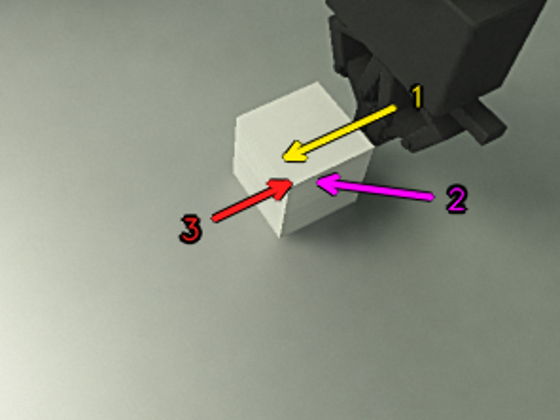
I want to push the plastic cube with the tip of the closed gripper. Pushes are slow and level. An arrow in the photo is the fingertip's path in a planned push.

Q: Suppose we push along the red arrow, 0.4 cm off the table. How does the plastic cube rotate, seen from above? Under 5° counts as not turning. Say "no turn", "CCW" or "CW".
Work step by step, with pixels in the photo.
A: The push goes from [214, 218] to [287, 183].
In the photo, it goes mostly right.
The center of mass is at [298, 160]. Projected to the push's height, it's at [294, 181].
The push's line passes through the center of mass.
Pushing right, through the center of mass, slides it with almost no turn.
Answer: no turn
